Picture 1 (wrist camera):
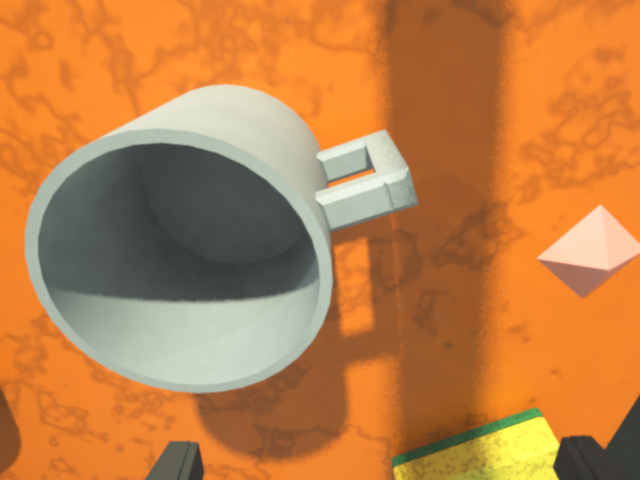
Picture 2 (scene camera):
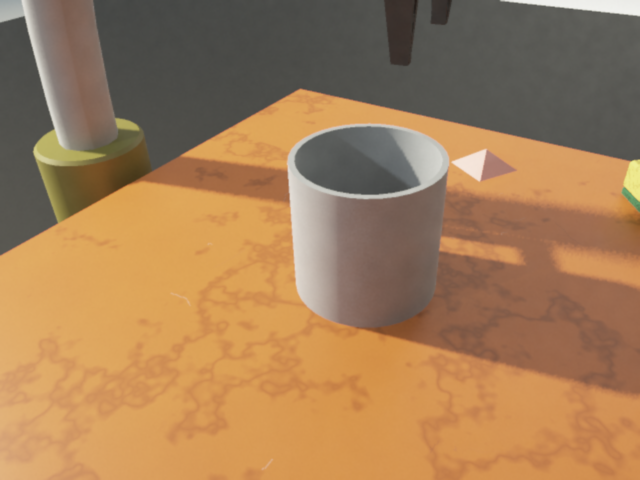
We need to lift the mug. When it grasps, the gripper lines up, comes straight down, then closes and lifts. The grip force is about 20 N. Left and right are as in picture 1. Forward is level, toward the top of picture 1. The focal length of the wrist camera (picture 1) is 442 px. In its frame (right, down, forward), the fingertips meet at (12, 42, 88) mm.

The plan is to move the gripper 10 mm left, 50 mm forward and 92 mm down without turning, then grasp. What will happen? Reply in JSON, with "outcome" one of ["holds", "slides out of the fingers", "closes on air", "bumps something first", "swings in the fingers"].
{"outcome": "bumps something first"}

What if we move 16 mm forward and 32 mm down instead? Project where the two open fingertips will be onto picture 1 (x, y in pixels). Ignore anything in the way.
(226, 299) and (508, 294)
